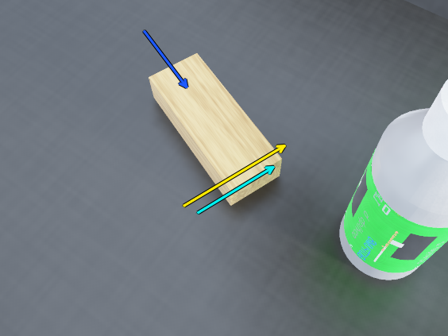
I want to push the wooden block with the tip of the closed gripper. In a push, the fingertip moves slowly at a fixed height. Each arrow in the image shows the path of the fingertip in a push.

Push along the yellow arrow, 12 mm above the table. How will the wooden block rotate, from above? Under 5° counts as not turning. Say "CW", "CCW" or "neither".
CCW

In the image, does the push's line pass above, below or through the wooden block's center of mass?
Below it

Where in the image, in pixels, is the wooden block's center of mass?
(213, 125)

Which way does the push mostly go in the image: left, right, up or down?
right
